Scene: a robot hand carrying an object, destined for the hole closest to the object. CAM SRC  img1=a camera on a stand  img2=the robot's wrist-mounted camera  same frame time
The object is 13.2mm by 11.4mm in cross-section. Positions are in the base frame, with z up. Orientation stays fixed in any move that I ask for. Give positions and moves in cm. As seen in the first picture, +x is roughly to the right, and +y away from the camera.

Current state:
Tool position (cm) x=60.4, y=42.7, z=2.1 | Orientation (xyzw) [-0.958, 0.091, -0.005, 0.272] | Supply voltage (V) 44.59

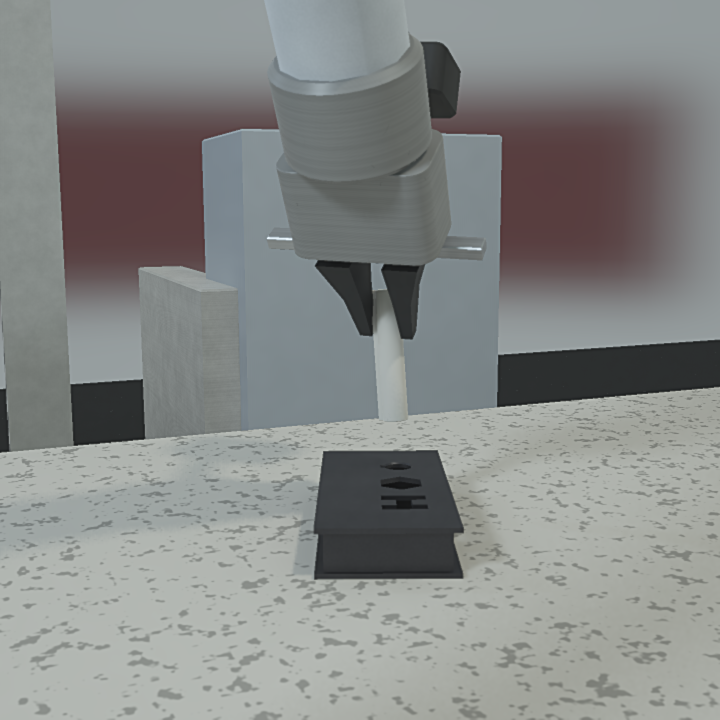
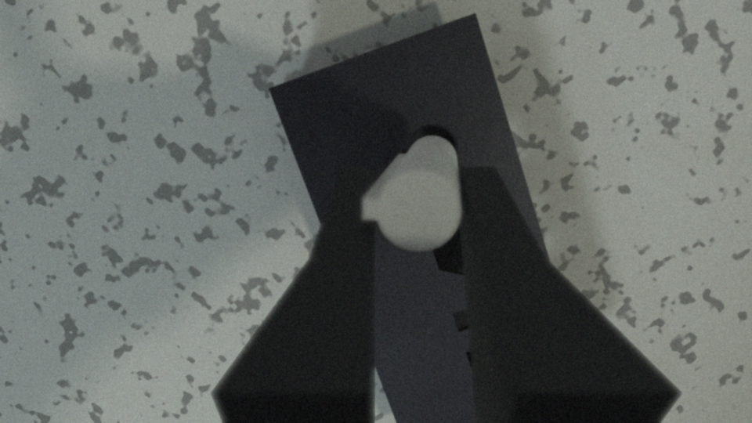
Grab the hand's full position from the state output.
x=60.4, y=42.7, z=2.1

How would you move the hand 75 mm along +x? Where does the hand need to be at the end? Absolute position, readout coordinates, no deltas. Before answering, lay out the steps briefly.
Now at x=60.4, y=42.7, z=2.1
Move by x=7.5, y=0.0, z=0.0
x: 60.4 + 7.5 = 67.9
y: 42.7 + 0.0 = 42.7
z: 2.1 + 0.0 = 2.1
So: x=67.9, y=42.7, z=2.1

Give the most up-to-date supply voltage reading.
44.59 V
